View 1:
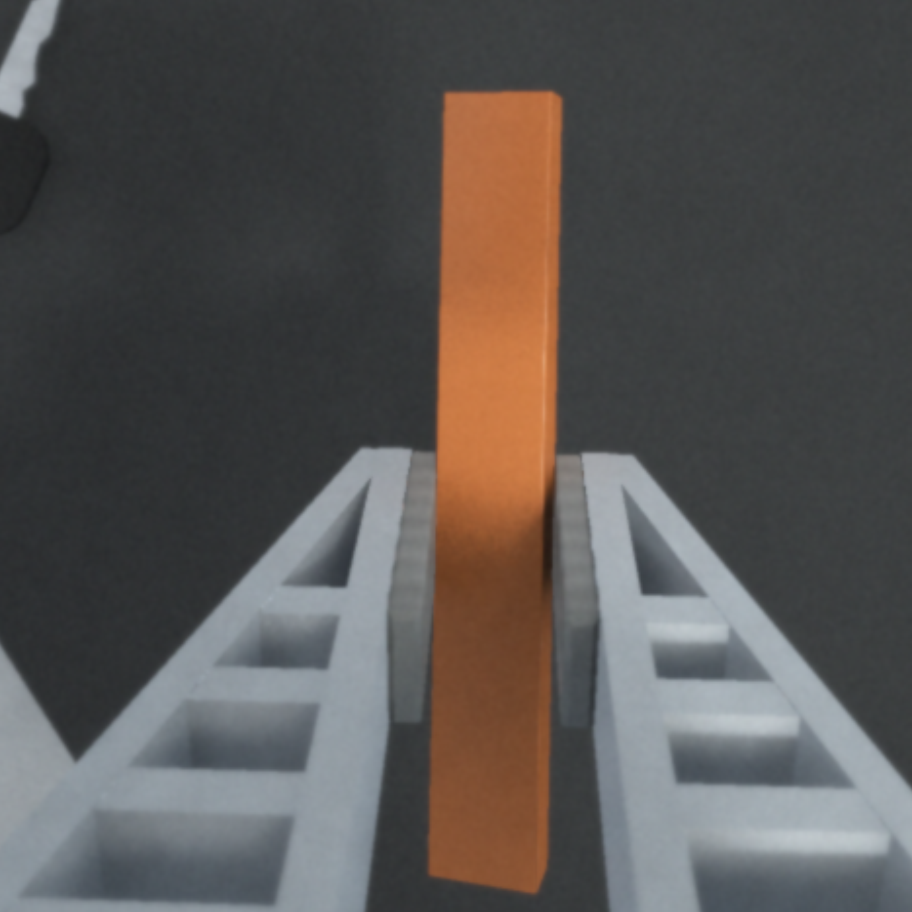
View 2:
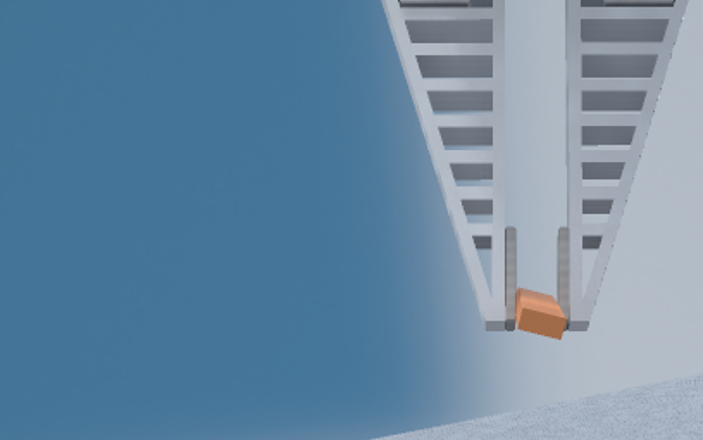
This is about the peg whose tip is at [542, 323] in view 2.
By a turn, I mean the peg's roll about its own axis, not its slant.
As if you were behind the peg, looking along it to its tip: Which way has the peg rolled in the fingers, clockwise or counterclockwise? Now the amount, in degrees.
14° counterclockwise
